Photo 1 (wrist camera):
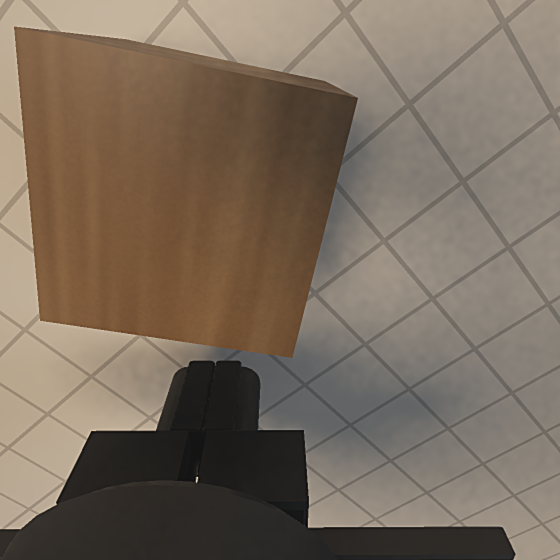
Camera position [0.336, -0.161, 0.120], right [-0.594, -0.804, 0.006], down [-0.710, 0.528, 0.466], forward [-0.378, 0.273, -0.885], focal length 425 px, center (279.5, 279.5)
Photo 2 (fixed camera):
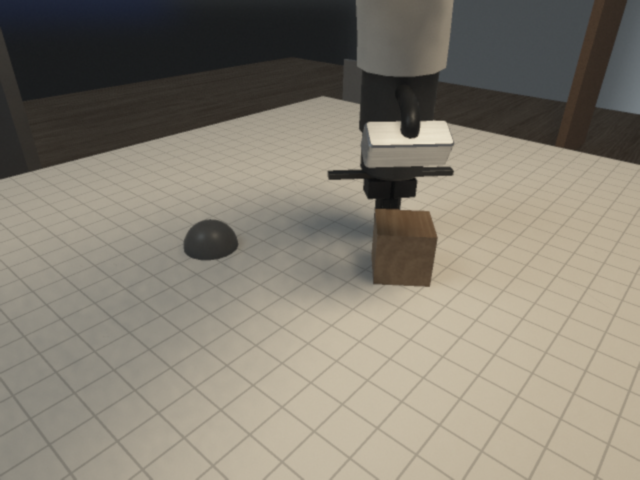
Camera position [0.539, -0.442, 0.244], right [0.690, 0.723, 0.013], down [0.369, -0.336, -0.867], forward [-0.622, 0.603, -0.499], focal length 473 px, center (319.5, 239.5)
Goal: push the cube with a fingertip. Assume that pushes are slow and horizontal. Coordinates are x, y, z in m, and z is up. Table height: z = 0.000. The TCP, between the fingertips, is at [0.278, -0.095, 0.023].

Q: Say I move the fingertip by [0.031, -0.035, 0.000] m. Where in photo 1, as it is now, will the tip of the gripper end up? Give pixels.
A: [244, 240]

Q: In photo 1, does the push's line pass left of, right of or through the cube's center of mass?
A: Right of it

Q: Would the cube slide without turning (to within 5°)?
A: No

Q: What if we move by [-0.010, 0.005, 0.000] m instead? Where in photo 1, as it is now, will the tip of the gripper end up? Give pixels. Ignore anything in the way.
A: [225, 409]
